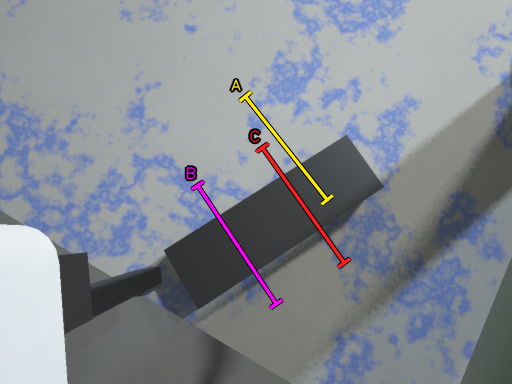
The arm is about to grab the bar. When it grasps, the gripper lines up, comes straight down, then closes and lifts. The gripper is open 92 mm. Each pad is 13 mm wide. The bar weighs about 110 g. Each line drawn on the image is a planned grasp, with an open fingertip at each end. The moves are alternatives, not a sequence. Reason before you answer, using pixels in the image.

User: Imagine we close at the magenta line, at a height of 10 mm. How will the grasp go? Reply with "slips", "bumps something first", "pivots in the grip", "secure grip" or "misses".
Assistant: Open fingertips: (197, 185) and (276, 303)
Way in: clear.
The fingers overlap it by 11 mm from their tips.
Width at the pads: 41 mm
Once gripped, the pads press on it head-on.
Weight: about 110 g
Center of mass: (274, 218), 30 mm horizontally from the middle of where it's gripped
The pads can hold that.
Answer: secure grip

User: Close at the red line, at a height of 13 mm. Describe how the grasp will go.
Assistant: Open fingertips: (262, 147) and (344, 262)
Way in: clear.
The fingers overlap it by 8 mm from their tips.
Width at the pads: 41 mm
Once gripped, the pads press on it head-on.
Weight: about 110 g
Center of mass: (274, 218), 20 mm horizontally from the middle of where it's gripped
The pads can hold that.
Answer: It's held firmly, and lifts cleanly.
